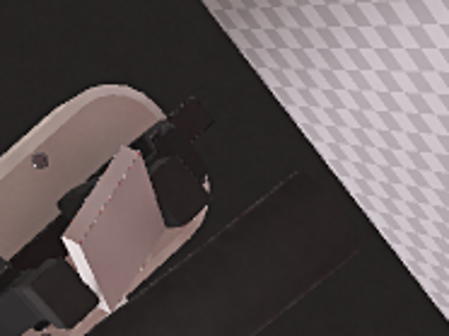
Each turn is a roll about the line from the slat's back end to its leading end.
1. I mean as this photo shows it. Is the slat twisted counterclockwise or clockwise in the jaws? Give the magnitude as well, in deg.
counterclockwise, 15 degrees
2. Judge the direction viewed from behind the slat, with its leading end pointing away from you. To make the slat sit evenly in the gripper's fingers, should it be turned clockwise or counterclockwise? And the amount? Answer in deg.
counterclockwise, 15 degrees
